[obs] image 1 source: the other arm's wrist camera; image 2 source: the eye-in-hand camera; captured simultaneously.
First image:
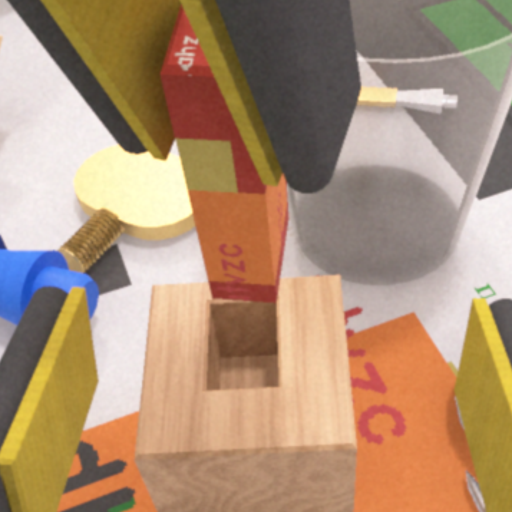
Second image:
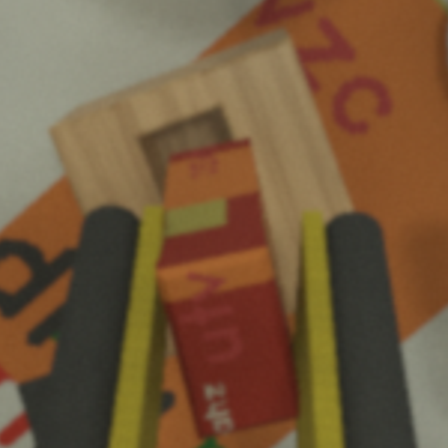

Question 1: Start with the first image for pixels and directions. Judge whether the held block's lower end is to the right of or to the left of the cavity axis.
Right
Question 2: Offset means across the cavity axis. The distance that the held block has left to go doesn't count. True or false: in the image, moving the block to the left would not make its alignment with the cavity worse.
True
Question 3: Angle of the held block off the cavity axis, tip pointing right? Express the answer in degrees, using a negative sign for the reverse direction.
1
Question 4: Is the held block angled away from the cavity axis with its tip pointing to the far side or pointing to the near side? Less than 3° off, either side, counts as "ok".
Far side
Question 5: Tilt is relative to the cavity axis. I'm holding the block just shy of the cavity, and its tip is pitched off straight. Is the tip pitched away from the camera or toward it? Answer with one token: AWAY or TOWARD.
AWAY
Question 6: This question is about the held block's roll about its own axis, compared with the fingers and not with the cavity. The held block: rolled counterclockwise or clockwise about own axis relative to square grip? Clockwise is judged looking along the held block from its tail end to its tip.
Counterclockwise
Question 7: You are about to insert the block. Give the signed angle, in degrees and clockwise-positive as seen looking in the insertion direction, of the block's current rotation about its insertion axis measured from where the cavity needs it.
+8°
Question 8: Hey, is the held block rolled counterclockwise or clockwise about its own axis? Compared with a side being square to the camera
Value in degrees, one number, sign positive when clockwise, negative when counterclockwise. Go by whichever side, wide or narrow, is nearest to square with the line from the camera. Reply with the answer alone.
14
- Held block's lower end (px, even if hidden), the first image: (252, 259)
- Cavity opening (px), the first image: (242, 341)
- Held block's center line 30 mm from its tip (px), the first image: (235, 140)
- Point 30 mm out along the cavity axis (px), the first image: (226, 243)
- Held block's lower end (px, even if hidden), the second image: (224, 208)
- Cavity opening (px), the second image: (203, 185)
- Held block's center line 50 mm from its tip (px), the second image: (231, 344)
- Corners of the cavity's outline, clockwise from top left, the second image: (136, 138), (220, 106), (269, 232), (186, 262)
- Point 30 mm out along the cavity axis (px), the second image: (195, 223)
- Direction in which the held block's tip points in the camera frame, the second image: [-0.04, -0.30, 0.95]
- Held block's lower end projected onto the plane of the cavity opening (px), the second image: (227, 177)
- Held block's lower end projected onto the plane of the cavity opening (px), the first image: (262, 341)
